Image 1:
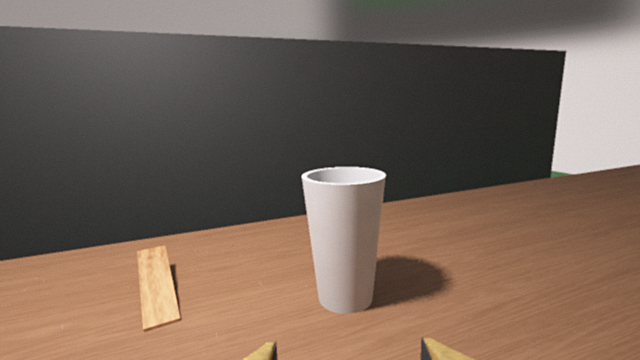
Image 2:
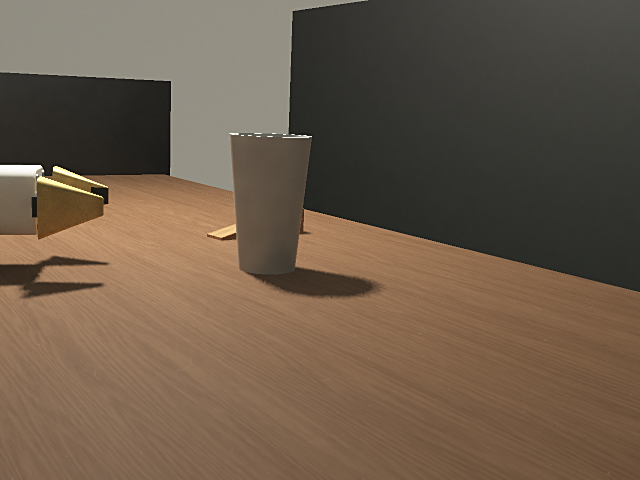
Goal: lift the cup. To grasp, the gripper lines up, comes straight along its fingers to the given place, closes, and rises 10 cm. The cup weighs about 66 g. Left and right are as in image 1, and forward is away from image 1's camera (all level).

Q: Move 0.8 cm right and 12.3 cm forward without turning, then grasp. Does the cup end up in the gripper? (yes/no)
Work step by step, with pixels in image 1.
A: Open fingertips: [305, 245] and [385, 242]
Their height above the table: 5.5 cm
Way in: clear.
The fingers overlap it by 2.1 cm from their tips.
Width at the pads: 5.5 cm
Once gripped, the pads press on it about 20° from head-on.
Weight: about 66 g
Center of mass: [344, 240]
The pads can hold that.
Answer: yes

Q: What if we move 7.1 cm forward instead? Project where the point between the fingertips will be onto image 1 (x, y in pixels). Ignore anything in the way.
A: [339, 276]

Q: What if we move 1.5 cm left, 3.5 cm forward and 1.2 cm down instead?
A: [317, 326]

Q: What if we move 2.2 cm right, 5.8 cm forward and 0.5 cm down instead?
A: [375, 292]

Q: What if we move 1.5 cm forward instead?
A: [346, 331]
